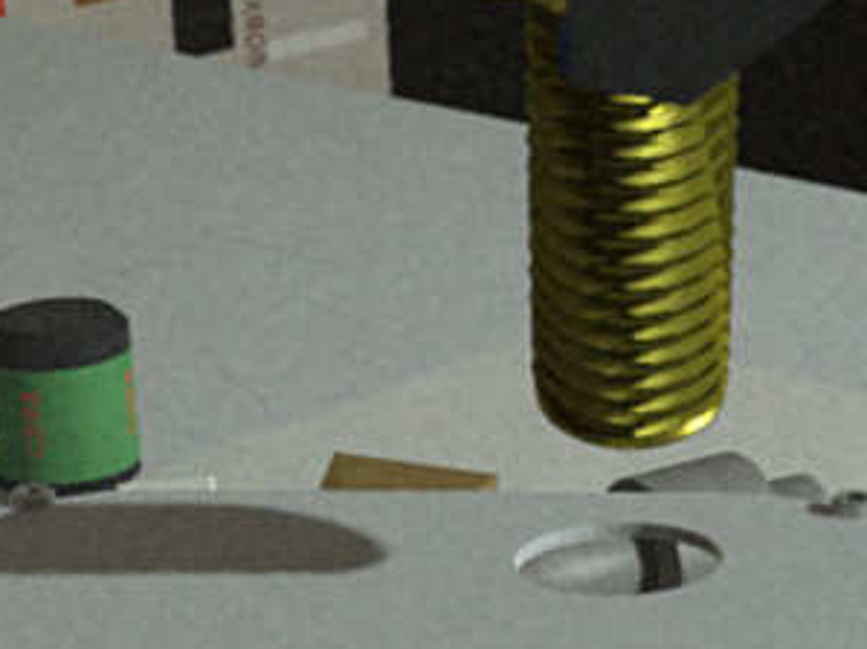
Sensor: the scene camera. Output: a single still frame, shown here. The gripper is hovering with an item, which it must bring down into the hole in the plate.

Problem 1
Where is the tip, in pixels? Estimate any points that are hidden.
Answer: (630, 390)
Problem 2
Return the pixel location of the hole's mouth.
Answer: (618, 558)
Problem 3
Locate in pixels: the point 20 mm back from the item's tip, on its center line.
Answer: (630, 235)
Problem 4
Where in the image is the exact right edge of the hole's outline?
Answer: (723, 555)
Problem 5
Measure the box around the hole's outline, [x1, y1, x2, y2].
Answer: [514, 522, 723, 595]
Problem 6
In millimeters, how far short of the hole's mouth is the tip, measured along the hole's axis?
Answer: 18.6 mm
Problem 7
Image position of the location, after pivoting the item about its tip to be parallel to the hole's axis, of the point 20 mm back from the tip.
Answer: (624, 198)
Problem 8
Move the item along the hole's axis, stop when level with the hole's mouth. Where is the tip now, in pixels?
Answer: (635, 562)
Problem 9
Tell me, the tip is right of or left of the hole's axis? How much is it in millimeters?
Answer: right, 1.7 mm
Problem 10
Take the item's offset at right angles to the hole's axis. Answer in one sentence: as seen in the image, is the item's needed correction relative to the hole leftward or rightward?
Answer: Its needed correction is leftward.
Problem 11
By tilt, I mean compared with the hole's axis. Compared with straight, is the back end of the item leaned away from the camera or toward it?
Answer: Toward the camera
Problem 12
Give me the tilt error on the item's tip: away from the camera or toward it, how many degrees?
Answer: Away from the camera, 23°
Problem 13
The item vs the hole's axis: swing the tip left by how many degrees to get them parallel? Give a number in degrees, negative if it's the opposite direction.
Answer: -1
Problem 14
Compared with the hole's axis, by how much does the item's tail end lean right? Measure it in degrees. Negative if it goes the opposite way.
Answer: +1
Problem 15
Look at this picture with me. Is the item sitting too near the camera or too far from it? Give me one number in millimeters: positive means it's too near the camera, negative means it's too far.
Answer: +1.4 mm
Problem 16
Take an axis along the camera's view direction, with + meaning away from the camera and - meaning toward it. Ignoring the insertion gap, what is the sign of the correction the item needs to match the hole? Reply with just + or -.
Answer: +
